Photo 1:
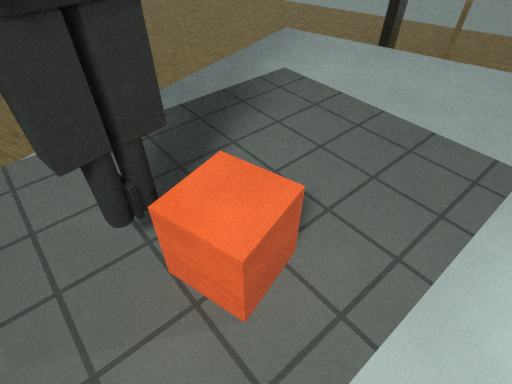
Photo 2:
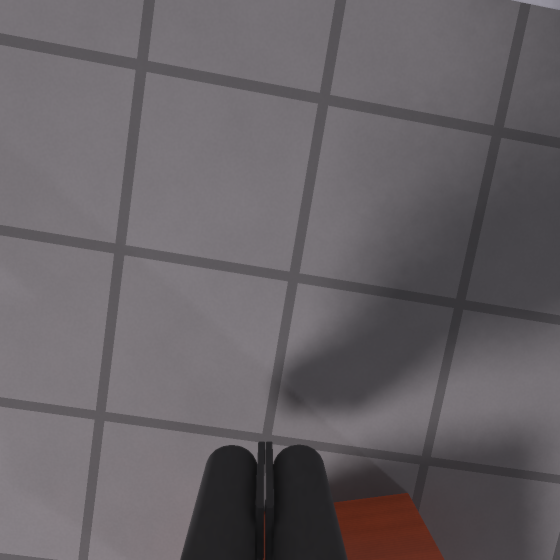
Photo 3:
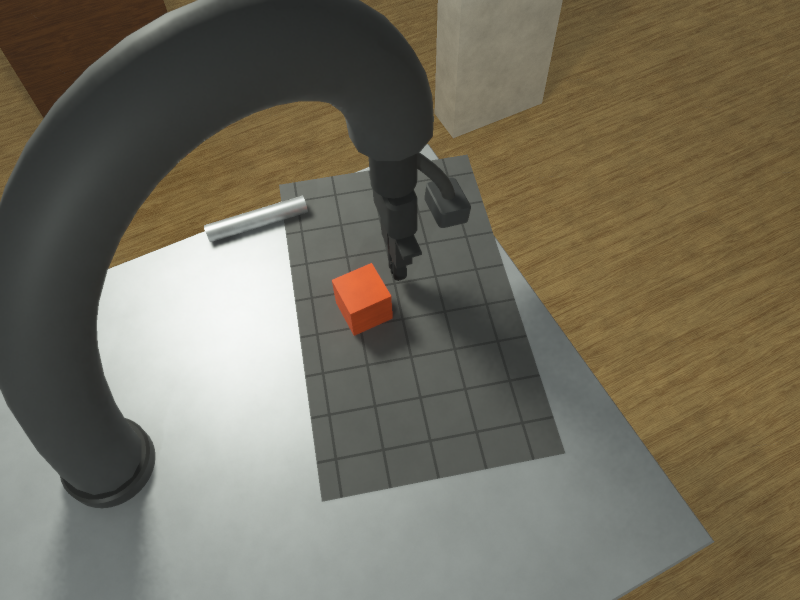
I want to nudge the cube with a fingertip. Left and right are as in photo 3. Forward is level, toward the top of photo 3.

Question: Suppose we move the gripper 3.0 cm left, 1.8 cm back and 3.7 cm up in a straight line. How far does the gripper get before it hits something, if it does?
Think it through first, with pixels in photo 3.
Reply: Path of the gripper's tip: (397, 271) to (369, 266)
Height above the table: 2.3 cm to 6.0 cm
After 2.8 cm, a finger hits the cube at (377, 273).
Answer: About 2.8 cm
